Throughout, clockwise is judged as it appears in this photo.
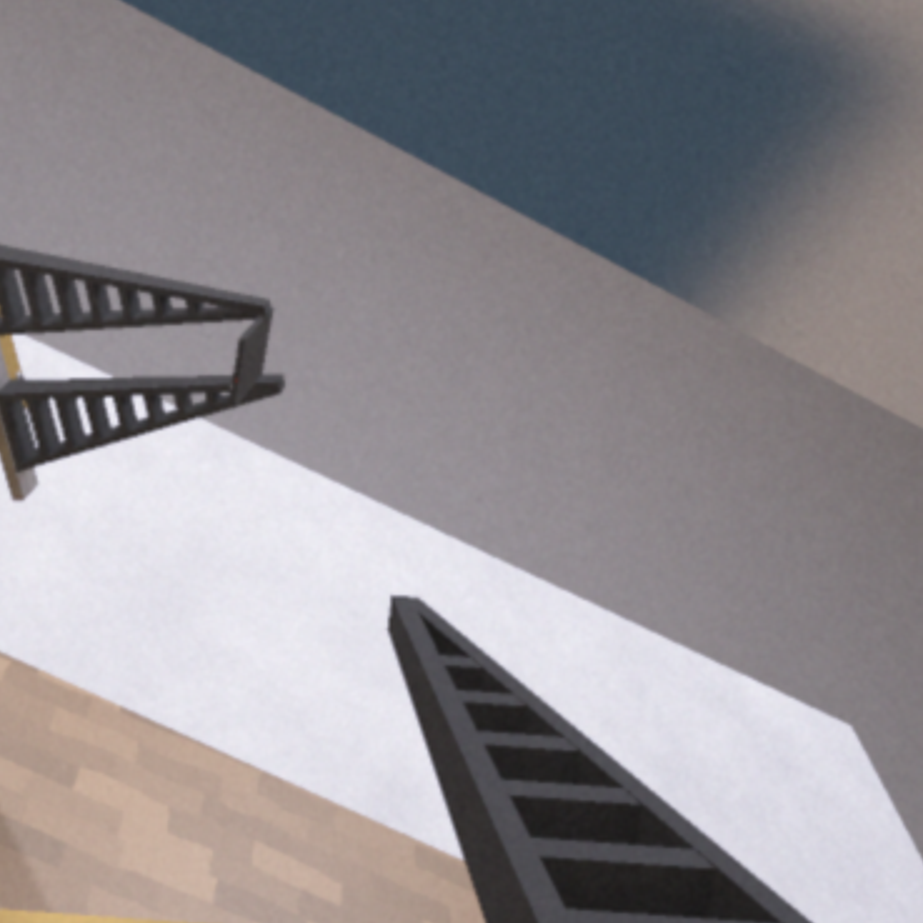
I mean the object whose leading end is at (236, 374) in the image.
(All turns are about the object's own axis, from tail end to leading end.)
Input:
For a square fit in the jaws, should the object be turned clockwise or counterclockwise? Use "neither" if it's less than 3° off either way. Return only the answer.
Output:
counterclockwise
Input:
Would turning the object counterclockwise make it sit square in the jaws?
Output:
yes
